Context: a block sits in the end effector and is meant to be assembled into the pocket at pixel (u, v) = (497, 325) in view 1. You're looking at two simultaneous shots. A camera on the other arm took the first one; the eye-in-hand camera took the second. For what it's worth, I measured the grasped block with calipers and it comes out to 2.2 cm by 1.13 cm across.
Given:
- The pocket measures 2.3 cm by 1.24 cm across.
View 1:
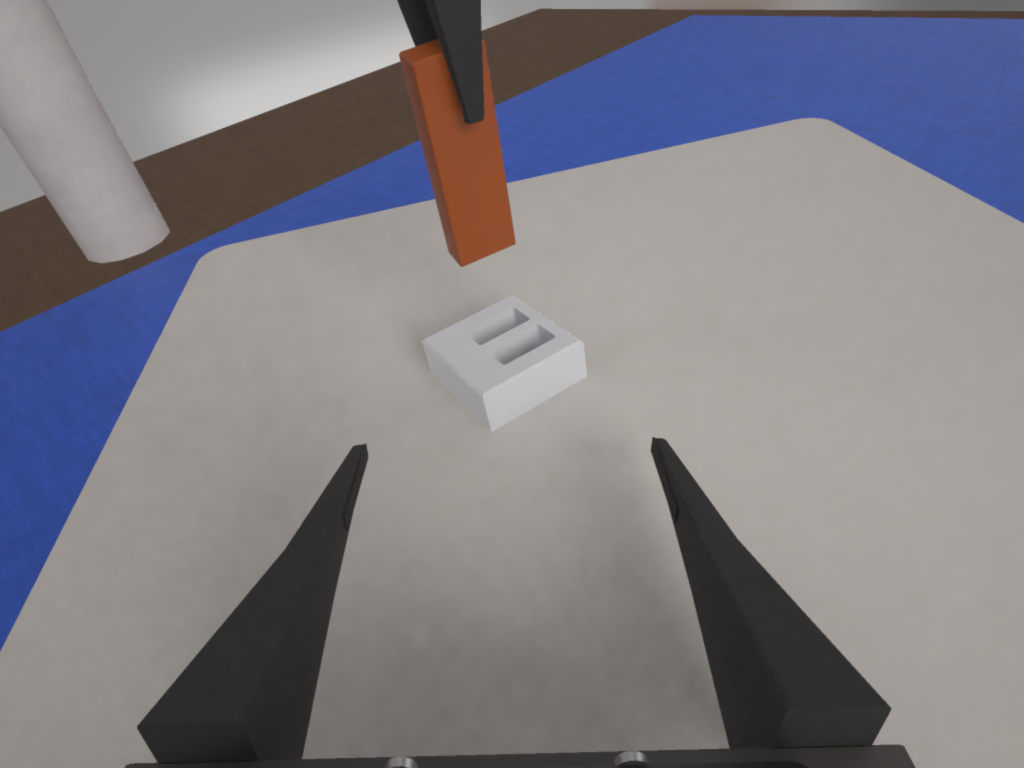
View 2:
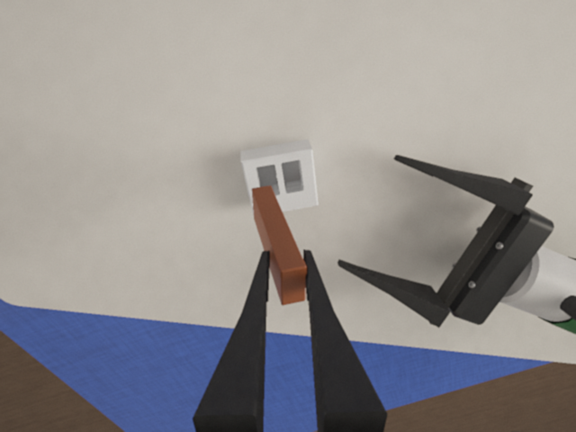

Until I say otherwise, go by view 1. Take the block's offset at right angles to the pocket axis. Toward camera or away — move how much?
6 mm toward the camera.

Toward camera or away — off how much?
6 mm away from the camera.

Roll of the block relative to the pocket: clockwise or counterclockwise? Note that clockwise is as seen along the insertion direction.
clockwise

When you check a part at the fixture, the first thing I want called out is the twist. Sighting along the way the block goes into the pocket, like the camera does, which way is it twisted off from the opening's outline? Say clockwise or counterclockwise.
clockwise

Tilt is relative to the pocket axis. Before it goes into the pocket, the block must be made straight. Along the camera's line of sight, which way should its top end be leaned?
Away from the camera
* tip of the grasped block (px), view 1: (482, 249)
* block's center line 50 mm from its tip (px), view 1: (454, 111)
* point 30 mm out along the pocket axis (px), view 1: (481, 255)
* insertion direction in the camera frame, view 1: [0.16, 0.76, 0.63]
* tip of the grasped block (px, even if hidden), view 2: (262, 202)
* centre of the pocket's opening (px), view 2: (268, 181)
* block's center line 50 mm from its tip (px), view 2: (283, 259)
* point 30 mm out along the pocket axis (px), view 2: (272, 206)
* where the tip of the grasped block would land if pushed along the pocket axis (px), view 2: (259, 178)
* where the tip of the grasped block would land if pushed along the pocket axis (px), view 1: (496, 316)
